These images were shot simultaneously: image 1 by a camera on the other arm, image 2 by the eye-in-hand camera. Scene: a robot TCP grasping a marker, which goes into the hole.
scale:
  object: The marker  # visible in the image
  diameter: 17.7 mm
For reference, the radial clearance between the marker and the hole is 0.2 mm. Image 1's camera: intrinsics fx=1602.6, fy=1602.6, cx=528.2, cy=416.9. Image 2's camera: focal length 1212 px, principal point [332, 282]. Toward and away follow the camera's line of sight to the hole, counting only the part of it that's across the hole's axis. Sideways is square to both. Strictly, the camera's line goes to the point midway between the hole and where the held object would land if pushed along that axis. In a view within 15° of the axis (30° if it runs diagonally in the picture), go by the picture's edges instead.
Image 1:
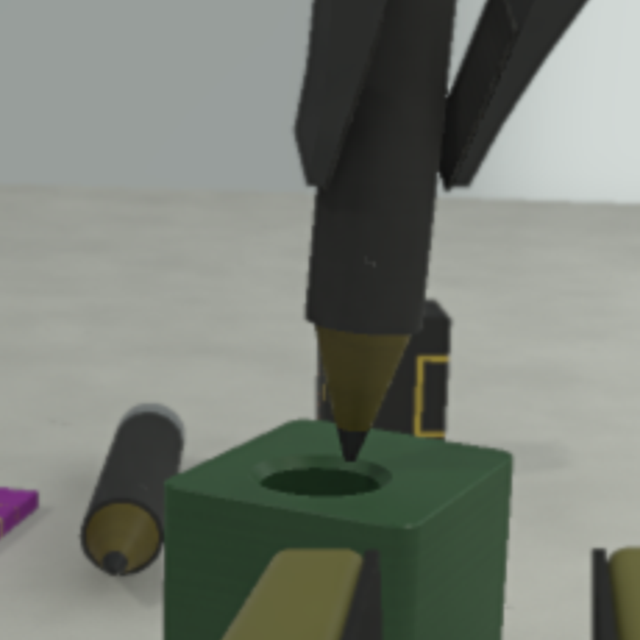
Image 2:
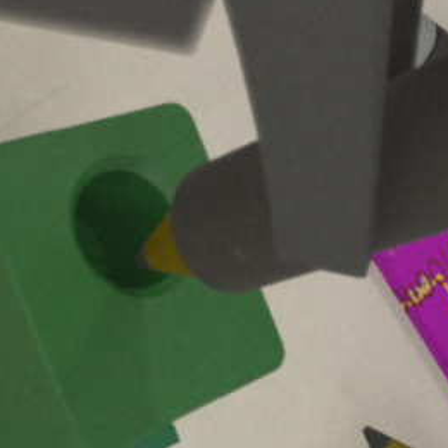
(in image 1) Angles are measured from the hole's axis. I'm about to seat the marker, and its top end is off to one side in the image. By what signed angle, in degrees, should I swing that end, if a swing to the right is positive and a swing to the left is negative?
-3.3°

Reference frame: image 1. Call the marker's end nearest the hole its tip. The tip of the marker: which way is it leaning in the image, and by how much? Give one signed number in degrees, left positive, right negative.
3.3°

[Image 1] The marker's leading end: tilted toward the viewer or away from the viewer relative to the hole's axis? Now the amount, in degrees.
Toward, 0.9 degrees

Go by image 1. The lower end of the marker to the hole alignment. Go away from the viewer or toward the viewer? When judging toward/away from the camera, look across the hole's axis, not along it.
Toward

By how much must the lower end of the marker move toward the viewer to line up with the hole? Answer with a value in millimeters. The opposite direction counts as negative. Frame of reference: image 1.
3.5

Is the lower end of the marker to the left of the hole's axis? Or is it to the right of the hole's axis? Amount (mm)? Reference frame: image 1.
Right, 4.3 mm

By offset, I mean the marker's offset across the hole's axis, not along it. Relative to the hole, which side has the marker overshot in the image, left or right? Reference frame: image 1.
Right
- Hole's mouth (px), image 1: [320, 474]
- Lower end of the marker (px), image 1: [349, 460]
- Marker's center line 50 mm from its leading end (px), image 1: [382, 132]
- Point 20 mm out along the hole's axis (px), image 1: [325, 345]
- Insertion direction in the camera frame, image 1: [-0.06, 0.97, 0.25]
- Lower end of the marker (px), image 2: [140, 260]
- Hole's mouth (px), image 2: [135, 226]
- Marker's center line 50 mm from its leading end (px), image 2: [374, 172]
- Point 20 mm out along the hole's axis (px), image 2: [216, 186]
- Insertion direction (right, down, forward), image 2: [-0.66, 0.23, 0.71]
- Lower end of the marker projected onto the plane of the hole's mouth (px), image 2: [135, 262]
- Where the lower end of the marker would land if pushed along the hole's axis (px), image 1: [349, 468]
